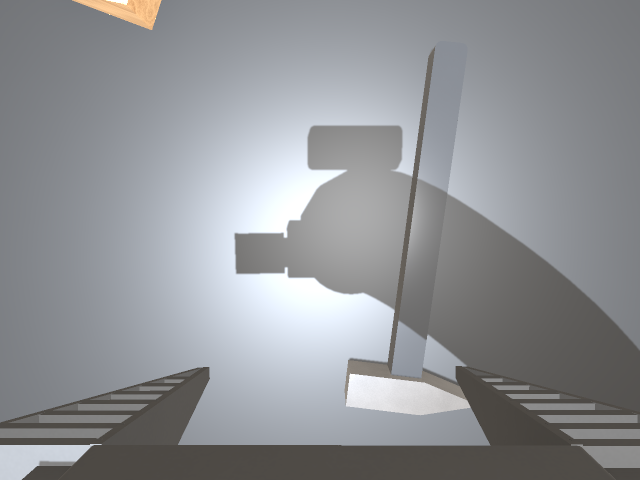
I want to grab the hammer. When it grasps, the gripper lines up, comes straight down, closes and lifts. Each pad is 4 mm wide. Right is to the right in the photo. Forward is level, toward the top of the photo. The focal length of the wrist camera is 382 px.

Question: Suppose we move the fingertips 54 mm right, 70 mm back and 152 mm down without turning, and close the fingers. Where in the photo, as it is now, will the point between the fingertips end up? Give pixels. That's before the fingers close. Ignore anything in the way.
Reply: (401, 376)

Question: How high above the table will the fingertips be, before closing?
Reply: 9 mm

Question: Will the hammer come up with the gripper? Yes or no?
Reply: Yes
